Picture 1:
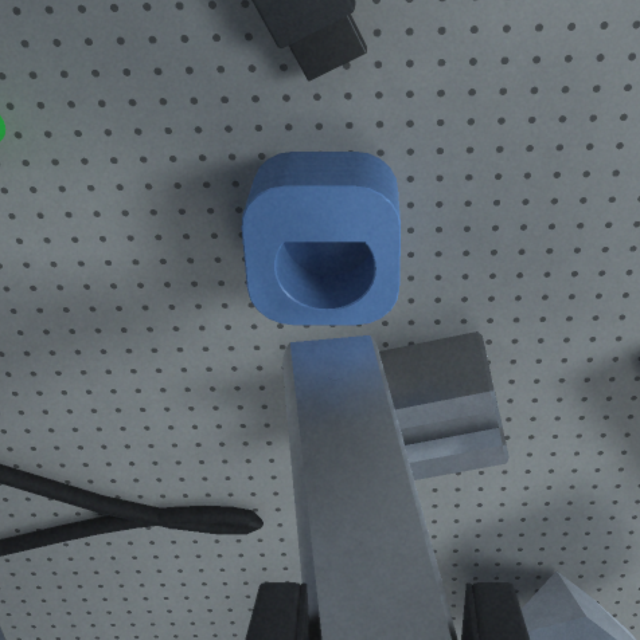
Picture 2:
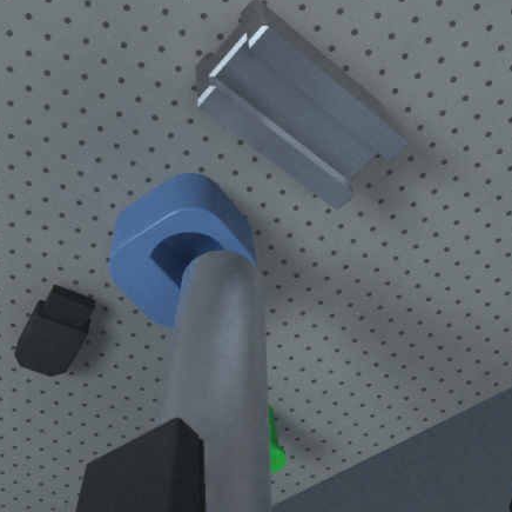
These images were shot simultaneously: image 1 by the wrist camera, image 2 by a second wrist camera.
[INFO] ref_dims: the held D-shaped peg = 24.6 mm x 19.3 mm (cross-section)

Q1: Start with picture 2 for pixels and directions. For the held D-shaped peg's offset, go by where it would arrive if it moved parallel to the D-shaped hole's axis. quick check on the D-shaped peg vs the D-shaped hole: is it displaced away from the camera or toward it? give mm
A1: toward the camera, 9.1 mm
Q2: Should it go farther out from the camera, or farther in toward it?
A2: Farther out from the camera, 9.1 mm.
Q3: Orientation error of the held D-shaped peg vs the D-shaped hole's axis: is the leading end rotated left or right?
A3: right
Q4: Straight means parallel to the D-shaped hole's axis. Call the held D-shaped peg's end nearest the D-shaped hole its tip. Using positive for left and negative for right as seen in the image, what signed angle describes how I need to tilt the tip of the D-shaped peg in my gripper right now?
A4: 5°
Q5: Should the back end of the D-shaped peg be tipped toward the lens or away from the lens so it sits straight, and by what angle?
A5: Away from the lens, 7°
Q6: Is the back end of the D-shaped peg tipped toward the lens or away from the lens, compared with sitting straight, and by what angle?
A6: Toward the lens, 7°
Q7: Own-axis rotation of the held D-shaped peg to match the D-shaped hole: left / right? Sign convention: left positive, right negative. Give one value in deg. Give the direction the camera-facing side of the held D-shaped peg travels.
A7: 0
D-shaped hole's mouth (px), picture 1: (325, 268)
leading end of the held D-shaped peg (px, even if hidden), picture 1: (330, 359)
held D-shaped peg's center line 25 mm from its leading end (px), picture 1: (342, 425)
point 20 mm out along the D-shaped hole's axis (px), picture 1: (321, 310)
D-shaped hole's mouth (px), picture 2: (189, 266)
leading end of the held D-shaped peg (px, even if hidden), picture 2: (222, 285)
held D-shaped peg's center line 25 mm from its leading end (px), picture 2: (218, 336)
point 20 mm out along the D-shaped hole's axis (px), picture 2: (190, 306)
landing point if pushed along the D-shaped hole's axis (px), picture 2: (218, 242)
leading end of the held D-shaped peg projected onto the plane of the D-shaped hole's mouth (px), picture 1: (334, 309)
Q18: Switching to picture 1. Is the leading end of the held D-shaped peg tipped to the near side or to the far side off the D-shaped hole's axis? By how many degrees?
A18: far side, 2 degrees
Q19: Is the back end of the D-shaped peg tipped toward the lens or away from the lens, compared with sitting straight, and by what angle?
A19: Toward the lens, 2°
